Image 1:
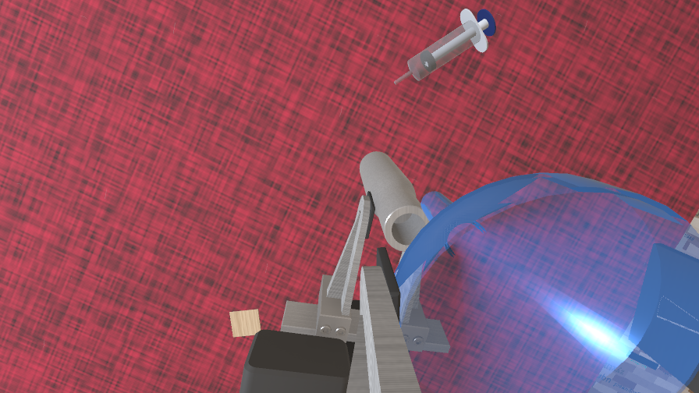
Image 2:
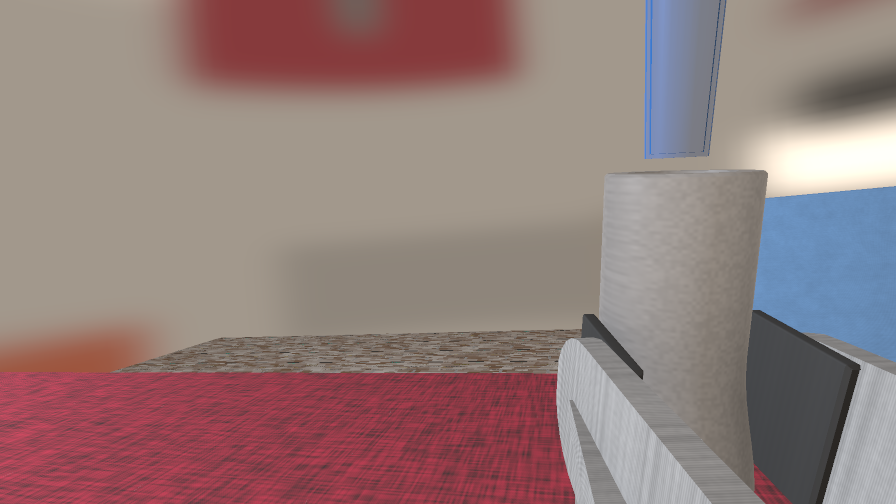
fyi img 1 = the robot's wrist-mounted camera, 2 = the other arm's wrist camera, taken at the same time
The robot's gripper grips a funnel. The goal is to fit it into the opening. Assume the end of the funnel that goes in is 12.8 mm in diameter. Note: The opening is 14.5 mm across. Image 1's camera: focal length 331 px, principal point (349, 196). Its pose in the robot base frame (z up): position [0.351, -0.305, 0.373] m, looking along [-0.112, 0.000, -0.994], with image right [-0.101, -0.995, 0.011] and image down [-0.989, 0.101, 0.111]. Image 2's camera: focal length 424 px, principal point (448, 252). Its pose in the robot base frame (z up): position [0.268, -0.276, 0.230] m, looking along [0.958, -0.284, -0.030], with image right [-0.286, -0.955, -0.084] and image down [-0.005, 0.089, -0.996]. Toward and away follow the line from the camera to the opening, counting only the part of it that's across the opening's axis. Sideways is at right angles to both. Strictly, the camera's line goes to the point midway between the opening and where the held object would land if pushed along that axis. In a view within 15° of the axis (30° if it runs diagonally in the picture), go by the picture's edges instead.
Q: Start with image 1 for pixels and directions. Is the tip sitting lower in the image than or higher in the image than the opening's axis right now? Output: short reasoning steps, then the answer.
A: Tip at (433, 203), opening at (408, 229)
Gap along the axis ≈ 2.1 mm
Pushed straight in, it lands at (432, 201)
Its miss has a component of 27.4 px toward the top of the picture
Scale that way ≈ 2.27 px/mm
Offset = 27.4 / 2.27 = 12.1 mm
=> Higher
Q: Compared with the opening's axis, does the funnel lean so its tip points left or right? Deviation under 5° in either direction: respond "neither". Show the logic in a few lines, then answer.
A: Tip at (433, 203)
50 mm back along its center line: (483, 260)
If it were straight, that would be at (485, 261)
The difference has a component of 2.2 px left
At about 3.8 px/mm, that's 2.2 / 3.8 = 0.6 mm
Its back end leans asin(0.6 / 50) = 1° that way, so its tip points right
=> neither
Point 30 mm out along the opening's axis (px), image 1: (426, 263)
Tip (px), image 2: (675, 157)
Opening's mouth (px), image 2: (680, 171)
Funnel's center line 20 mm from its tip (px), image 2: (682, 37)
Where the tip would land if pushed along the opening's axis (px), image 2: (674, 169)
